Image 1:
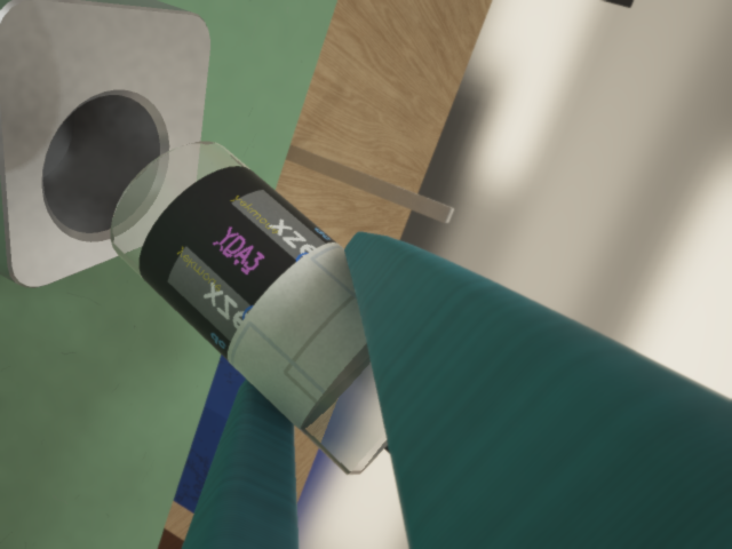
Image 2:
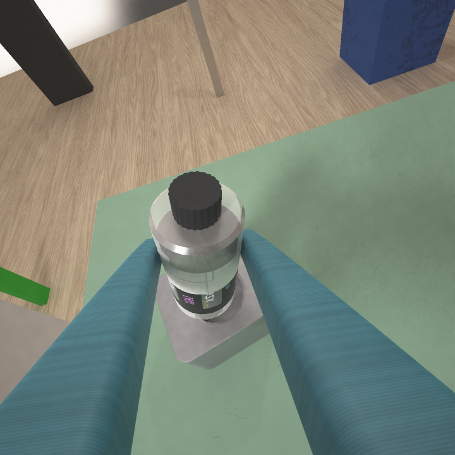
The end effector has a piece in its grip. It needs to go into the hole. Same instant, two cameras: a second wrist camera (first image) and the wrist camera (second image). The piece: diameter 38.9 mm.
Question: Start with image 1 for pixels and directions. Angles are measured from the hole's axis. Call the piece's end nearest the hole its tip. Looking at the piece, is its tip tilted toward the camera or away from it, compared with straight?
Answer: toward
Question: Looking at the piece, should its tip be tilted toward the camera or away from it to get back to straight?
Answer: away
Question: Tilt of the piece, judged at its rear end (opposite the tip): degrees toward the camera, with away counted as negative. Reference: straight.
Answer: -3°
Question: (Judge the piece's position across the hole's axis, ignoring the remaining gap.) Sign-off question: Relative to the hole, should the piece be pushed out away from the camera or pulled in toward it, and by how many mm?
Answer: Out away from the camera, 6.5 mm
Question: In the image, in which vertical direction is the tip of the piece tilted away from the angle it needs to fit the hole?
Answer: Up
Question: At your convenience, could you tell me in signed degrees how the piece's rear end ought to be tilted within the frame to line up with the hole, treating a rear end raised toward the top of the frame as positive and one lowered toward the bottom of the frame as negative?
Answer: +16°
